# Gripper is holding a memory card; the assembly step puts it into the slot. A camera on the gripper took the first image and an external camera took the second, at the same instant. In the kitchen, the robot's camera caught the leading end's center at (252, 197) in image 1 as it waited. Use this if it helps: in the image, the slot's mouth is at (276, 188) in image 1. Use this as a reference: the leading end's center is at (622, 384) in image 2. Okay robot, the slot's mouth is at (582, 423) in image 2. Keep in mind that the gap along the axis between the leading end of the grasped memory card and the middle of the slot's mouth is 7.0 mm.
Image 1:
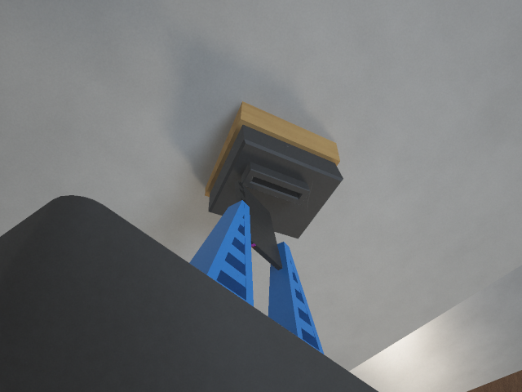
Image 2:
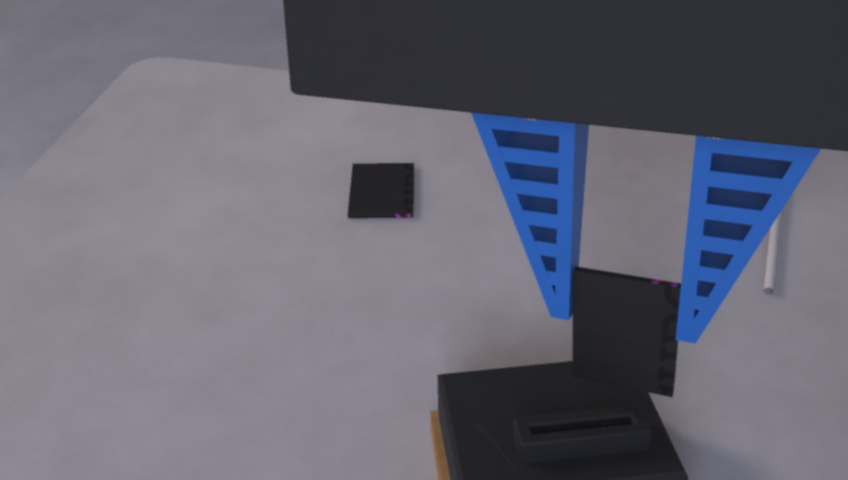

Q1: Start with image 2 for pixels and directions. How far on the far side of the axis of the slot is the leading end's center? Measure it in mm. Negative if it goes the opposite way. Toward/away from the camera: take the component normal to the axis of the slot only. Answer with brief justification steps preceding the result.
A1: Image 2: leading end at (622, 384), slot at (582, 423)
Image 1: leading end at (252, 197), slot at (276, 188)
Let g be the gap along the axis, d the offset away from image 2's camera, and s the offset to the right in image 2
s ≈ 8.4 mm
In image 2 it looks 10.3 mm out along the axis: 0.72 g + 0.7 d - 0.02 s = 10.3
In image 1 it looks -11.1 mm across the axis (right is positive): -0.85 d - 0.53 s = -11.1
Solving: g = 6.9 mm, d = 7.8 mm
So: +7.8
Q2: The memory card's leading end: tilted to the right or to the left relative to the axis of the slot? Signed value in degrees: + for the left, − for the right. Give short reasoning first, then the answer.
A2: Leading end at (622, 384)
30 mm back along its center line: (626, 284)
If it were straight, that would be at (634, 283)
The difference has a component of 7.3 px to the left
At about 4.62 px/mm, that's 7.3 / 4.62 = 1.6 mm
Its tail end leans asin(1.6 / 30) = 3° that way, so its leading end points to the right
So: -3
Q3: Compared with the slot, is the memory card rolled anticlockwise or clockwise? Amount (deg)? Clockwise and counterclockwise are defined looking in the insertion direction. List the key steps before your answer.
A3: Across its leading end, its midline runs from (573, 374) to (673, 395)
Matched to the slot, that would run from (573, 391) to (671, 377)
So it's rolled about 29° clockwise
So: clockwise, 29°
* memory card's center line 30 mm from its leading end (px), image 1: (262, 249)
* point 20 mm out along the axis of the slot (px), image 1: (283, 217)
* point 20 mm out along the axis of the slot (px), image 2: (587, 359)
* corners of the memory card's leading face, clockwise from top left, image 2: (574, 371), (674, 392), (672, 398), (572, 377)
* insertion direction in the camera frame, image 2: [0.03, 0.83, 0.55]
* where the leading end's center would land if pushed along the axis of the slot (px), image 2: (619, 406)
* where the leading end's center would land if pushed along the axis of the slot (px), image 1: (251, 188)
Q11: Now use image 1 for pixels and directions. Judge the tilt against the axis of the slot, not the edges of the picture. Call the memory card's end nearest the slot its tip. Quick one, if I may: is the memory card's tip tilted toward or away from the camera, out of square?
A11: Toward
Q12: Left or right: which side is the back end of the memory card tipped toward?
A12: Right
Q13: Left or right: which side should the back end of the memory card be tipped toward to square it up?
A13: Left
